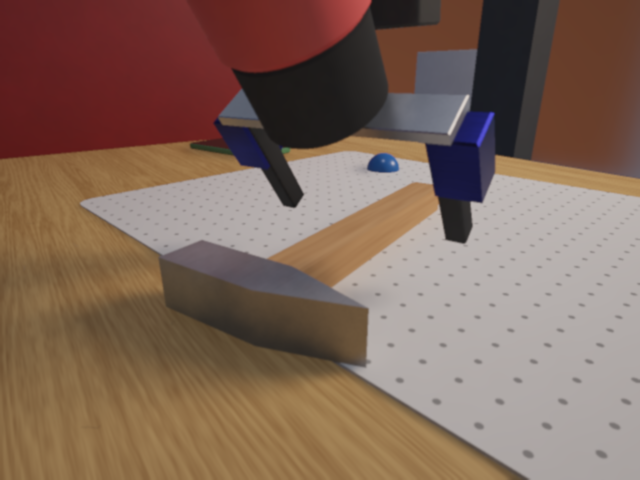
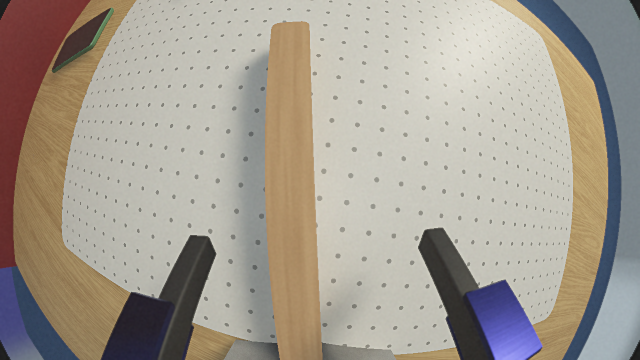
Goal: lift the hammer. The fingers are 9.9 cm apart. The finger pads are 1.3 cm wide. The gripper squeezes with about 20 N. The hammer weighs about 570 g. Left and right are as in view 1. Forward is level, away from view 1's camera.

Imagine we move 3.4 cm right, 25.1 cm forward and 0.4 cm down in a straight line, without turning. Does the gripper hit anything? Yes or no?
No
